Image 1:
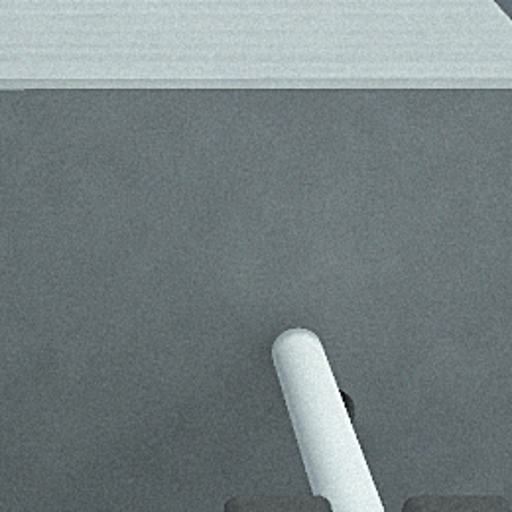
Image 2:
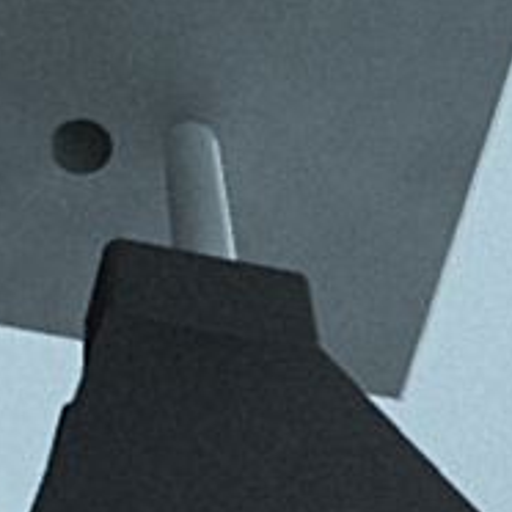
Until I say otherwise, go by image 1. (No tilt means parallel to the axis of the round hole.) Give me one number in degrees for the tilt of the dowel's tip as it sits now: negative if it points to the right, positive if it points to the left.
+4°
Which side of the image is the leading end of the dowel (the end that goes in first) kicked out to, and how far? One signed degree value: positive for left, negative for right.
4°
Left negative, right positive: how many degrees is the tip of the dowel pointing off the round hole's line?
-4°
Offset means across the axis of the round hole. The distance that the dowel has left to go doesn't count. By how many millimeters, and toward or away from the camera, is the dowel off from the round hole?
9.0 mm toward the camera.
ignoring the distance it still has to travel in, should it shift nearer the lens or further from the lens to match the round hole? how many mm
further from the lens, 9.0 mm
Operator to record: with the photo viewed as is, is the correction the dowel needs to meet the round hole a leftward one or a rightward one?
Rightward
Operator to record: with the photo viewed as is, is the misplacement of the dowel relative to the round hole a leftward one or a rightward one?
Leftward
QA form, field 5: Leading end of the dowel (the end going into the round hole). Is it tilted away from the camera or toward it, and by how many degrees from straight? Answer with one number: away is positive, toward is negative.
3°
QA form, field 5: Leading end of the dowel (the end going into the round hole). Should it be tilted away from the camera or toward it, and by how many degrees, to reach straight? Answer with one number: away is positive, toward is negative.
-3°
